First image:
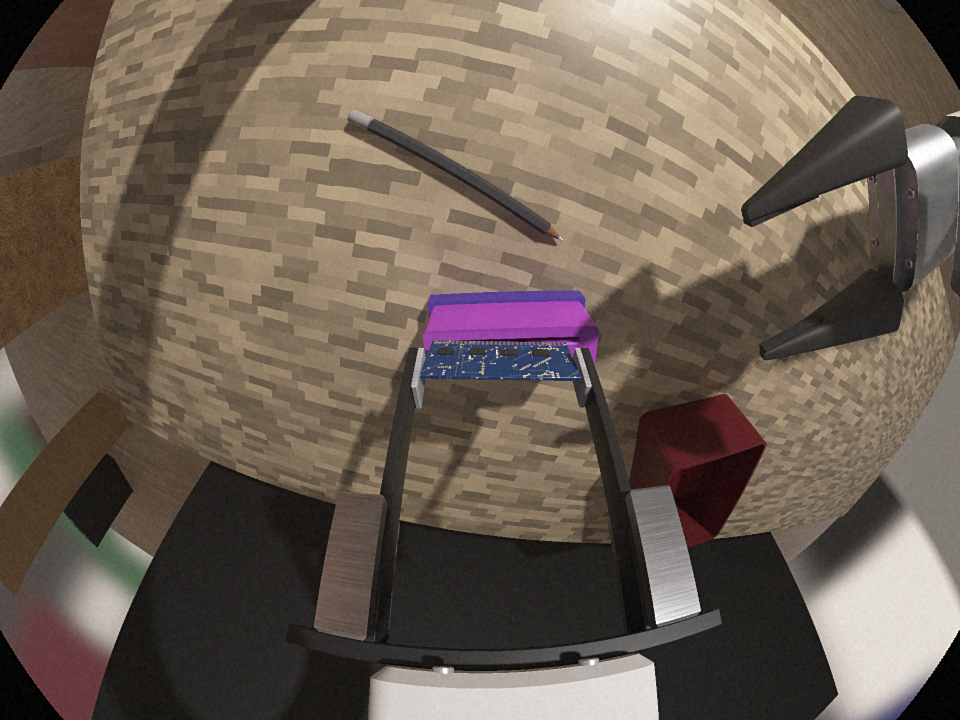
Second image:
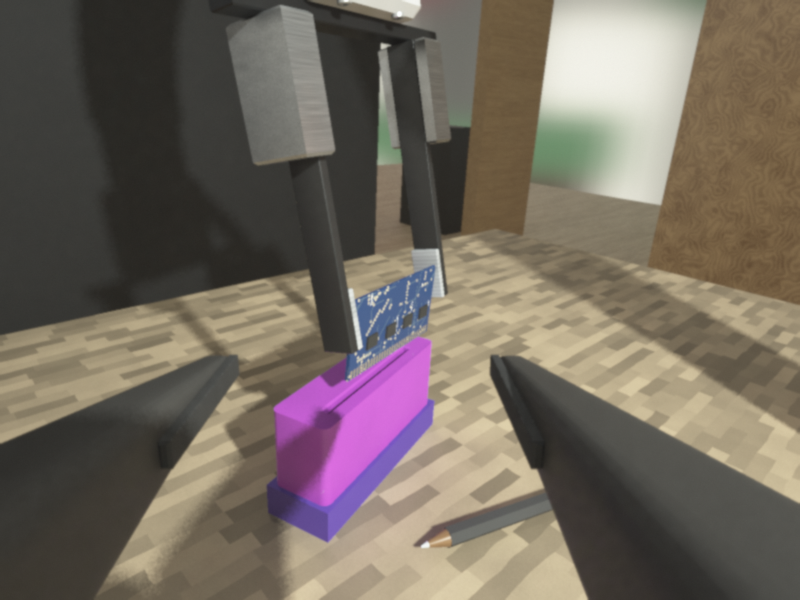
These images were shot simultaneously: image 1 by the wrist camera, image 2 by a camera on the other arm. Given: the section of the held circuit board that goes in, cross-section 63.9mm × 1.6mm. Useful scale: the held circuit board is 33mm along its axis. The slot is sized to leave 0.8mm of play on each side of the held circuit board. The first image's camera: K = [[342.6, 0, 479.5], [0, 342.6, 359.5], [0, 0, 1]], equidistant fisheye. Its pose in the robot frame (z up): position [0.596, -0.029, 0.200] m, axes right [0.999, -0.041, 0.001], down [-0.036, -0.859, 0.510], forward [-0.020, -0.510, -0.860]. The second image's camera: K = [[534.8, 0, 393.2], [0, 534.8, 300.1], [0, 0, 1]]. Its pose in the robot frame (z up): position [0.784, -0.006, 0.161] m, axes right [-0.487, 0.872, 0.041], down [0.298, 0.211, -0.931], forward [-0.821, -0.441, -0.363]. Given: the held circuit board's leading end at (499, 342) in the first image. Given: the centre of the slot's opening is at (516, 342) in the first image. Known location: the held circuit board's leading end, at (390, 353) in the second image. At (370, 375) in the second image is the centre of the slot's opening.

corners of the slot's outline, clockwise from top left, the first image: (450, 341), (579, 337), (578, 342), (451, 347)
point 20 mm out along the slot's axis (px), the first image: (520, 362)
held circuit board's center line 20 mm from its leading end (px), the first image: (500, 362)
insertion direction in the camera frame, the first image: [0.00, -0.51, 0.86]
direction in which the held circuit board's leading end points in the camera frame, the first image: [0.03, -0.46, 0.89]
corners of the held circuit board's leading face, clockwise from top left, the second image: (346, 379), (422, 331), (425, 332), (349, 381)
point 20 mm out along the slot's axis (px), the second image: (372, 332)
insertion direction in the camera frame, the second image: [-0.04, 0.93, 0.36]
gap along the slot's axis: 8.1 mm
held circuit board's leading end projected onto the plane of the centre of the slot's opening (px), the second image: (389, 369)
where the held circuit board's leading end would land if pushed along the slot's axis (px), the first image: (498, 335)

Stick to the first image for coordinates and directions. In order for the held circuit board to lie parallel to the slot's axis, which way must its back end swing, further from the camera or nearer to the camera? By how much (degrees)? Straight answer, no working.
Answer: further, 3°

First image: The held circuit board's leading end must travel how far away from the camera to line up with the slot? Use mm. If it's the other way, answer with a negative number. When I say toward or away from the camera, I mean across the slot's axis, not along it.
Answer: 5.4

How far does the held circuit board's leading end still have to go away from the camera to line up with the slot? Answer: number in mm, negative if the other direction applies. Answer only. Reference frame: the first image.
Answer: 5.4

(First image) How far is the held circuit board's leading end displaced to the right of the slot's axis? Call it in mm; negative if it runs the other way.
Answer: -7.9

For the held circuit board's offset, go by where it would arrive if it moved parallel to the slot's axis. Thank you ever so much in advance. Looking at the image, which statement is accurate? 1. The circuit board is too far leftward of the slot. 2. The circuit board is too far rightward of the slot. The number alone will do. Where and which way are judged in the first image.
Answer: 1

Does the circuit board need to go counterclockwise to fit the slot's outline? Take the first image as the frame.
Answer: Yes

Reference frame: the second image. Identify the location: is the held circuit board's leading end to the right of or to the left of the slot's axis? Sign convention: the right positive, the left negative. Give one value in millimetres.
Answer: 8.0

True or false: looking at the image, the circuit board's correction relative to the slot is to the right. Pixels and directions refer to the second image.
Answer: False
